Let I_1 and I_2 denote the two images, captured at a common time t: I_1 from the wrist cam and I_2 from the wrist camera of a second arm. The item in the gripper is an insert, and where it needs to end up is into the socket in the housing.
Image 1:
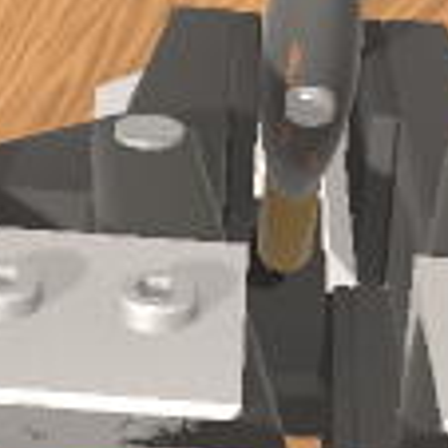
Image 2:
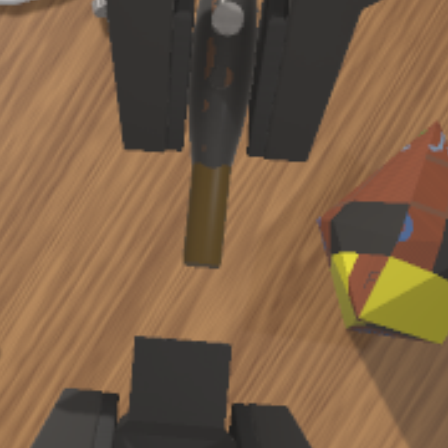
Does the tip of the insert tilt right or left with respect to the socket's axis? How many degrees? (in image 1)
Left, 1°
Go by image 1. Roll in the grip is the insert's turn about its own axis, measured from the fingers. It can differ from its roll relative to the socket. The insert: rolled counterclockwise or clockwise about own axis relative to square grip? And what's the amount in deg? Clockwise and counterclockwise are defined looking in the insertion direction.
0°
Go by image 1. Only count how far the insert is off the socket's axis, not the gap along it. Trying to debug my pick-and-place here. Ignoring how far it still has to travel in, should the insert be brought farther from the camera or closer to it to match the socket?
Farther
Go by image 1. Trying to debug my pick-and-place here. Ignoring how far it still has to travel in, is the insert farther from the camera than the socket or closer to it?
Closer
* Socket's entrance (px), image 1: (262, 256)
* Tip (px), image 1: (284, 240)
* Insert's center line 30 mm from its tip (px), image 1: (311, 41)
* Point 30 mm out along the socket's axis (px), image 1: (278, 78)
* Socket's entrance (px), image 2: (181, 340)
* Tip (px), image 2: (201, 265)
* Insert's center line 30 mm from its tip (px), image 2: (225, 36)
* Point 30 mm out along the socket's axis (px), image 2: (200, 118)
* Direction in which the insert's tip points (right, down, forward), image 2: [-0.10, 0.99, 0.04]
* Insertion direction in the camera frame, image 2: [-0.08, 1.00, 0.05]
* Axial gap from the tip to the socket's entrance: 10.0 mm
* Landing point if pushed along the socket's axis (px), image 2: (194, 341)
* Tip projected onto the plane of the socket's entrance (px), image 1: (278, 293)
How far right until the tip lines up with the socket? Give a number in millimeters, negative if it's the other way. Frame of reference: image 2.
-1.9
